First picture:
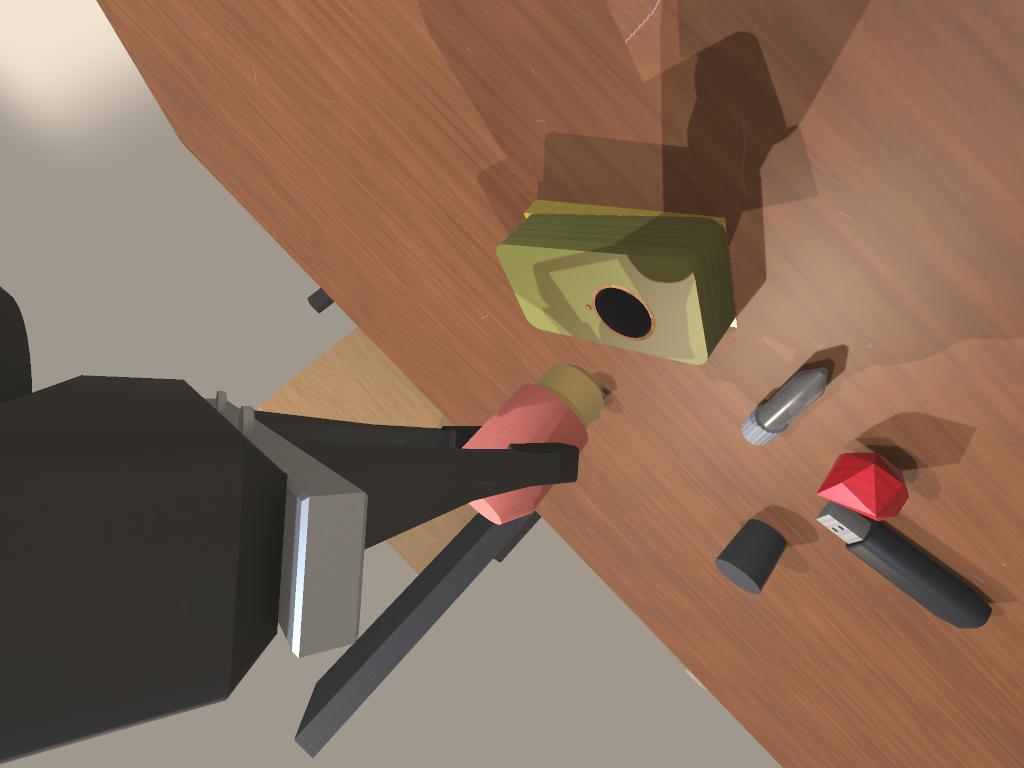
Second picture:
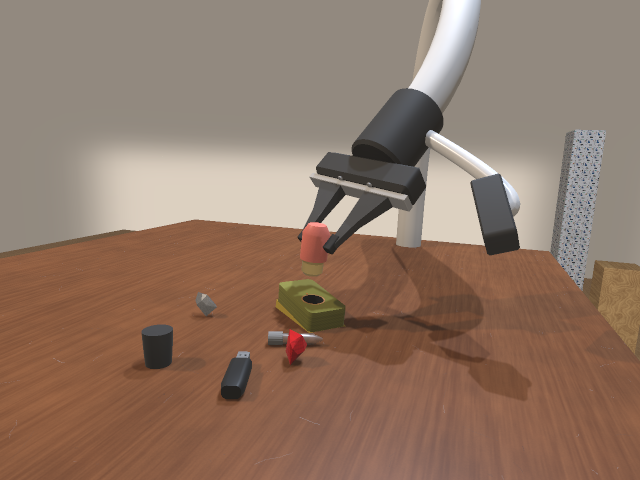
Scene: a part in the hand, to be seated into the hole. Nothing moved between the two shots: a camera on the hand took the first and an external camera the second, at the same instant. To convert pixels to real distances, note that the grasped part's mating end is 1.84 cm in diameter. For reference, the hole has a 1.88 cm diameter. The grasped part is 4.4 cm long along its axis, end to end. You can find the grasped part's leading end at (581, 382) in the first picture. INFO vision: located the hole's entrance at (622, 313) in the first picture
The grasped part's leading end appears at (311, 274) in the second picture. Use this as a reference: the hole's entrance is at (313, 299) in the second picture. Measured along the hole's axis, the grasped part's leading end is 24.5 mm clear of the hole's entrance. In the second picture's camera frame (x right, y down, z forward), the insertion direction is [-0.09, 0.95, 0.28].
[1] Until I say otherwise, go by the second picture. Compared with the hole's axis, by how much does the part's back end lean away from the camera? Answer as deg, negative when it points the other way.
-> 1.8

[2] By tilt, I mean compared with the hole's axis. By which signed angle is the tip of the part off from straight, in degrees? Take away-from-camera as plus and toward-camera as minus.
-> -1.8°

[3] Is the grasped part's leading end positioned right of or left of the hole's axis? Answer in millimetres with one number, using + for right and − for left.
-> -3.4

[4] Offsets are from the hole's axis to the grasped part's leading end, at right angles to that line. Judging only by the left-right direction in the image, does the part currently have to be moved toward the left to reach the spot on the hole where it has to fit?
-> No

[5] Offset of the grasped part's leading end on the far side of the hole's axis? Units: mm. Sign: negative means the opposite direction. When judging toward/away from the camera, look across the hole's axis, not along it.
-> -2.6

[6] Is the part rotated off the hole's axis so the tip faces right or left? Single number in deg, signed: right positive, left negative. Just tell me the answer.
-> -1.7

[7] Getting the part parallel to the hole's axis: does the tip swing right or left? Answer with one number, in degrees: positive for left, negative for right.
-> -1.7
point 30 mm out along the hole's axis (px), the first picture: (564, 385)
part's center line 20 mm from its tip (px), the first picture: (537, 432)
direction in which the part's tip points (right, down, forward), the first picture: [0.63, -0.66, 0.41]
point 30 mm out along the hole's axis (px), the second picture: (316, 267)
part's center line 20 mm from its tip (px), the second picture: (314, 251)
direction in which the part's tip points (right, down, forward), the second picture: [-0.12, 0.96, 0.25]
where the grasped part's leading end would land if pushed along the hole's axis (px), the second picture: (309, 300)
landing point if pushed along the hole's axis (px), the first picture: (627, 324)
